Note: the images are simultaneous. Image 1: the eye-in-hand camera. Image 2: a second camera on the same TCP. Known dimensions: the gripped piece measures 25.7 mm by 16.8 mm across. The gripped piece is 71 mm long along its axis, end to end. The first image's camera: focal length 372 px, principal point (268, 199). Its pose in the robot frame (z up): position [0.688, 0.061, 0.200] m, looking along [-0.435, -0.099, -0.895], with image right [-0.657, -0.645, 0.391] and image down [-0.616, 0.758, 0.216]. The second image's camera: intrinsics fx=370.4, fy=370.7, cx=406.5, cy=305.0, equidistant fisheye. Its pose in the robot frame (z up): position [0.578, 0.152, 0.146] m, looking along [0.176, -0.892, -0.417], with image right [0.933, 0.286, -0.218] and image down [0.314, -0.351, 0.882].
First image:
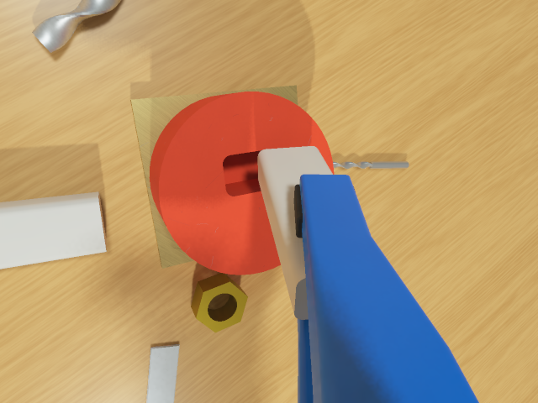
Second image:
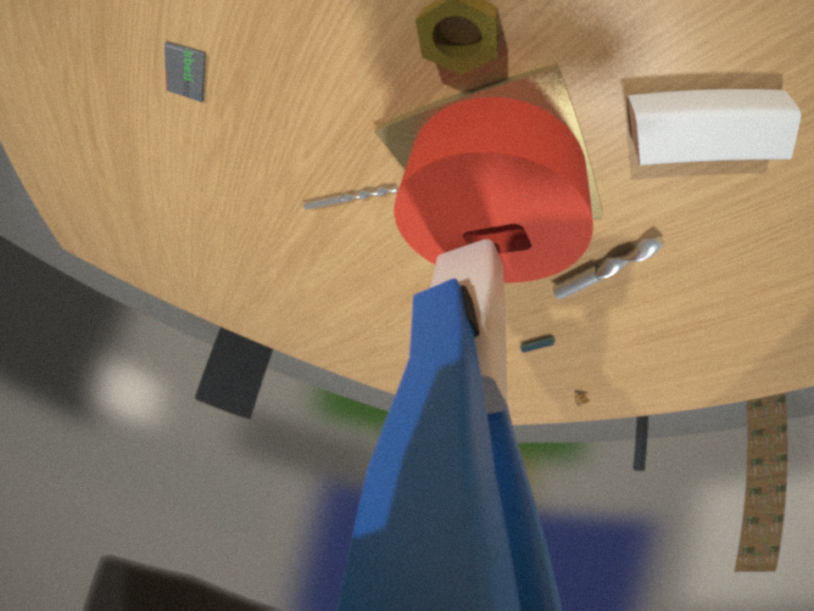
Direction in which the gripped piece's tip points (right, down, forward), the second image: [0.18, -0.63, 0.76]
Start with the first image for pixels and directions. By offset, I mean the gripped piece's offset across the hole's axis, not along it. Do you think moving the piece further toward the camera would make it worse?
No
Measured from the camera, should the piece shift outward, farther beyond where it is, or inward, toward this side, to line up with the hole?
Inward
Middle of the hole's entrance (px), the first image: (254, 172)
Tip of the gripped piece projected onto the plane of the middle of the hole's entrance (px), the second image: (472, 247)
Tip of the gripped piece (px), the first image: (288, 165)
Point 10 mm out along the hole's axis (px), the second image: (495, 260)
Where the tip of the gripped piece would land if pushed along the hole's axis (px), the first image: (280, 163)
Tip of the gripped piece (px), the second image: (469, 263)
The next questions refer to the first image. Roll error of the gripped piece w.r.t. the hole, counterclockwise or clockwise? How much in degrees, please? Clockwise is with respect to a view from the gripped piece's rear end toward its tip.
0.0°
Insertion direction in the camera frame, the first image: [-0.39, -0.22, 0.89]
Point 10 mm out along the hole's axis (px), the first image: (262, 176)
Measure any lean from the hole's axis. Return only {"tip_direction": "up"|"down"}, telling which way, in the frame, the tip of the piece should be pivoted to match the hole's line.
{"tip_direction": "down"}
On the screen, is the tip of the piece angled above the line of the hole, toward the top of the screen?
Yes
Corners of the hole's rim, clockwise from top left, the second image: (459, 232), (520, 222), (534, 249), (476, 256)
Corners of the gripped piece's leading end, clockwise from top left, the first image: (257, 149), (319, 145), (316, 180), (258, 184)
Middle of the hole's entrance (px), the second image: (497, 240)
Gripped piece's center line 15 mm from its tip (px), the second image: (468, 284)
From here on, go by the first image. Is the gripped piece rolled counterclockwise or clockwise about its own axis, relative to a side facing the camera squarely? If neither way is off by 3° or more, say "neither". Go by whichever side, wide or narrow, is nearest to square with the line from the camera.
Clockwise
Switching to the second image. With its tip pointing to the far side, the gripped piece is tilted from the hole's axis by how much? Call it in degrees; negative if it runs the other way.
+24.4
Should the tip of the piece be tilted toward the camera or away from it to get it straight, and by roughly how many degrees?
Toward the camera, 24.4°
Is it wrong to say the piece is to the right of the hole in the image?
Yes
